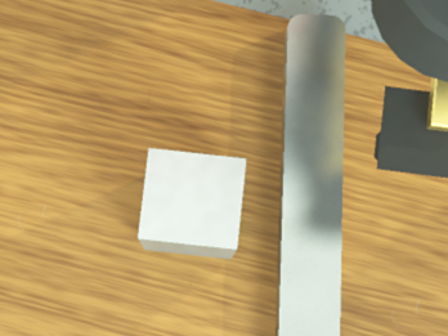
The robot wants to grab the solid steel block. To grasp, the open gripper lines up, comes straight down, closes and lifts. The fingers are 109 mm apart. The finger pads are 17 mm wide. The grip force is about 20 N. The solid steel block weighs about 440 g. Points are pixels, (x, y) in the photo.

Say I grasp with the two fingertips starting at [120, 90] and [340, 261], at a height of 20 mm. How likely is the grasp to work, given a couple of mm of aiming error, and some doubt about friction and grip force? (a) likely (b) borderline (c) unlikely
c
